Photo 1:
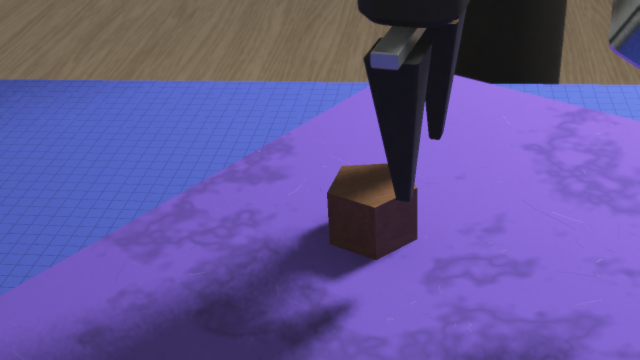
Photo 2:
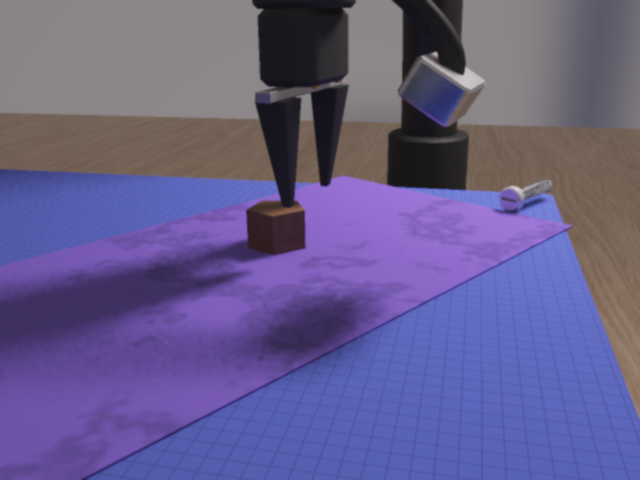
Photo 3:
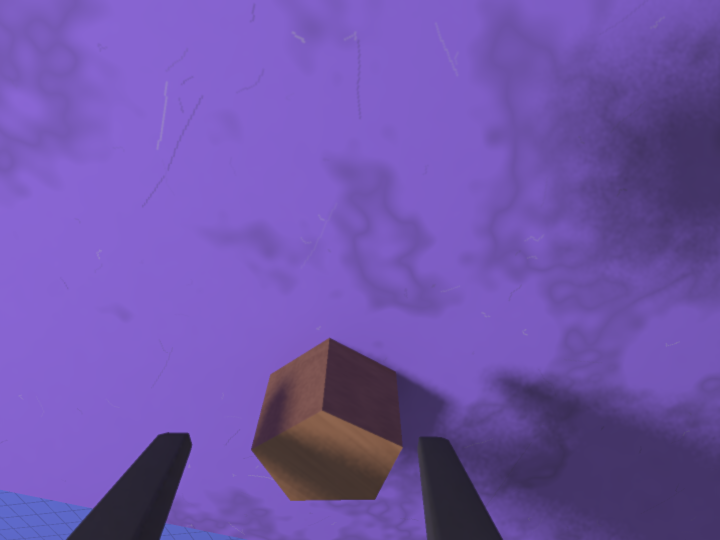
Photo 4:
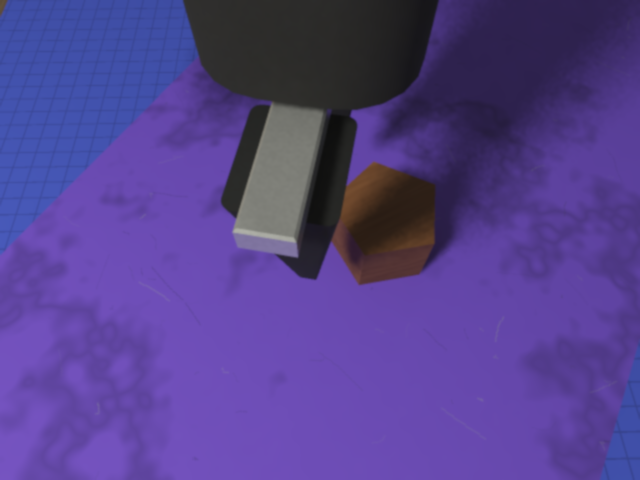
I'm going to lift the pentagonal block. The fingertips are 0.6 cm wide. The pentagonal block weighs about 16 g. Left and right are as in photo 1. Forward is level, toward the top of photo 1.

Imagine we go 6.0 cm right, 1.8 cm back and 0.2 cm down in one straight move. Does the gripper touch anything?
No.
